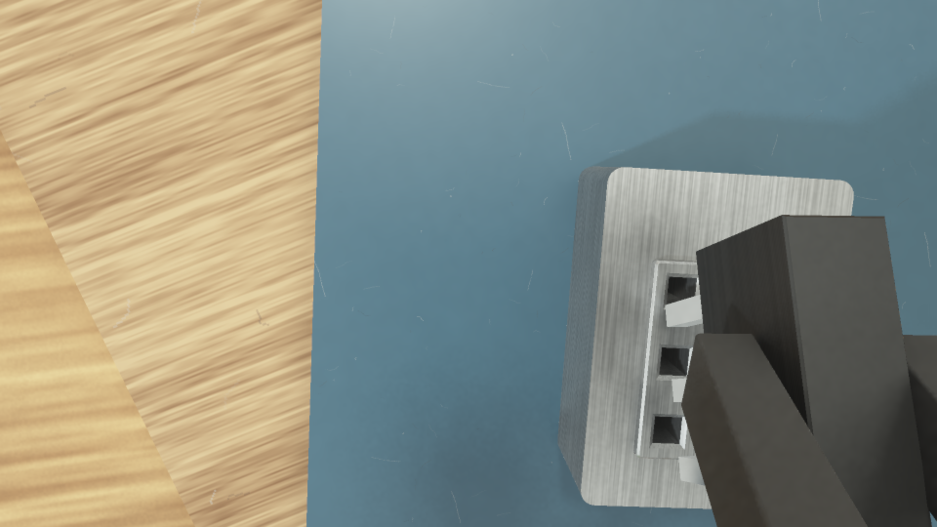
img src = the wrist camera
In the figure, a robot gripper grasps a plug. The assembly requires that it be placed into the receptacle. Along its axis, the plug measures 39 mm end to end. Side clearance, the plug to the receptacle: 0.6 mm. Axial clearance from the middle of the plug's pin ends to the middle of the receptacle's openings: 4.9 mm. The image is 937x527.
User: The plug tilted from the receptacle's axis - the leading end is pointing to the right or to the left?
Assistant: Left

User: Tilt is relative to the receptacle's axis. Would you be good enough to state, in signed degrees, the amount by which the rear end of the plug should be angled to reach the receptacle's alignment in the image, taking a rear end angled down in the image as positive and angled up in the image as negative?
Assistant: +19°

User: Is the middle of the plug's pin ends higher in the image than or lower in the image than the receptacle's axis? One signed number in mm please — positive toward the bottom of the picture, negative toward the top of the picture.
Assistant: 3.1

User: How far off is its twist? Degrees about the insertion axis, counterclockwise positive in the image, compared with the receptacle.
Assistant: +3

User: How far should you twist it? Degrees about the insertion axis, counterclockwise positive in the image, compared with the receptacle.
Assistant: -3

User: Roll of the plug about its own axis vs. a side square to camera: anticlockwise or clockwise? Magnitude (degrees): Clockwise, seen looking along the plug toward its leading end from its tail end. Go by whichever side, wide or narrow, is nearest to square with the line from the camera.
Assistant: 0 degrees
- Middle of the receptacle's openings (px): [675, 363]
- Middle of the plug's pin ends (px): [683, 390]
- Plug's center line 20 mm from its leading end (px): [754, 387]
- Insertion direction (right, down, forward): [-0.05, -0.14, 0.99]
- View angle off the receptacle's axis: 25 degrees
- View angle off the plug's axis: 27 degrees
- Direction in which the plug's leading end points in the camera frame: [-0.18, 0.19, 0.96]
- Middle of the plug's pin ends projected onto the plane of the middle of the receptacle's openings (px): [672, 381]
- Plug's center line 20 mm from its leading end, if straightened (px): [737, 438]
